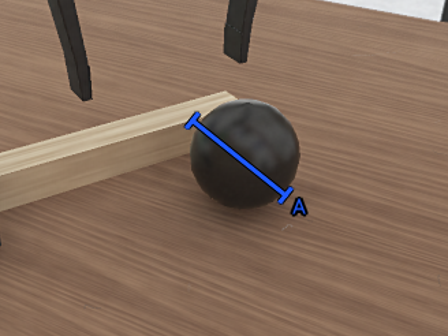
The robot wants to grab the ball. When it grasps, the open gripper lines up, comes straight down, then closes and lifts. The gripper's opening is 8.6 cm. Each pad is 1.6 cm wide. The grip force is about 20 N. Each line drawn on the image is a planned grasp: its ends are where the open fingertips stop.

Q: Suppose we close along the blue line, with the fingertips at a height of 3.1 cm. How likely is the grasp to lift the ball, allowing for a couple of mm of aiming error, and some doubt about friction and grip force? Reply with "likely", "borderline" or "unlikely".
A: likely
